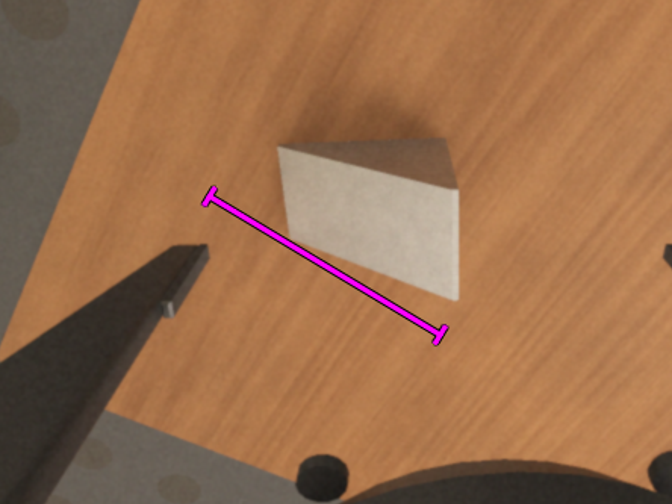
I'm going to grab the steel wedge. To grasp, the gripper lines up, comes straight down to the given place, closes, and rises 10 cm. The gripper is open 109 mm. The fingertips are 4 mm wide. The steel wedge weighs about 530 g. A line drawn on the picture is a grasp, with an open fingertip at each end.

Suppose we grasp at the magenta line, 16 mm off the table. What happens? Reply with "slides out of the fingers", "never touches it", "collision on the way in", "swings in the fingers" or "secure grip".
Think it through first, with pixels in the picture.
Open fingertips: [209, 196] and [440, 334]
Way in: clear.
Between the pads: nothing. They close 5 mm to the side of it.
Answer: never touches it
